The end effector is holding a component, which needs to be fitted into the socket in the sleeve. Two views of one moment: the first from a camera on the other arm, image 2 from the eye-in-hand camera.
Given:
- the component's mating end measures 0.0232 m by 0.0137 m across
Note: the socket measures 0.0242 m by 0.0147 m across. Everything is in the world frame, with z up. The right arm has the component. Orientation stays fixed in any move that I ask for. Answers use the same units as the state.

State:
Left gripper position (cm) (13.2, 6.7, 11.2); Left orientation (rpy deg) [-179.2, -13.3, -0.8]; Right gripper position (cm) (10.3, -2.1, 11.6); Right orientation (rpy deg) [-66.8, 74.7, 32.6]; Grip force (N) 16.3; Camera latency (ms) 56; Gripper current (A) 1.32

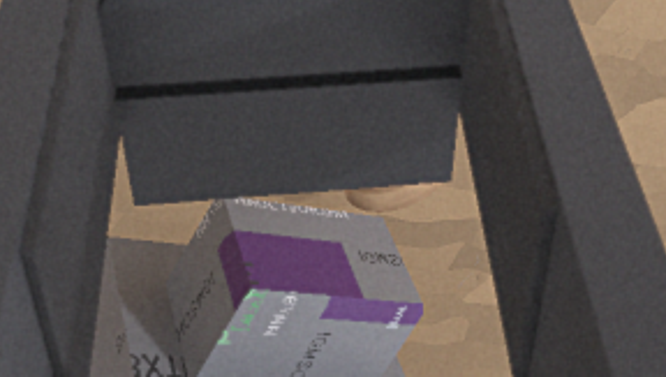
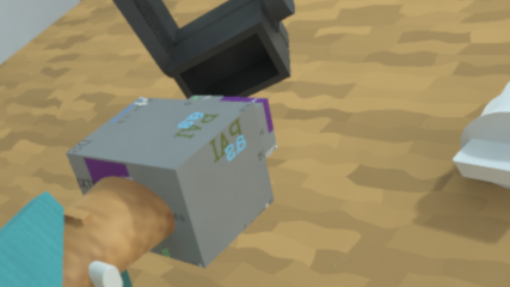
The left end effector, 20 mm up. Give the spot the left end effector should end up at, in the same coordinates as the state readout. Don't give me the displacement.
(13.2, 6.7, 13.2)
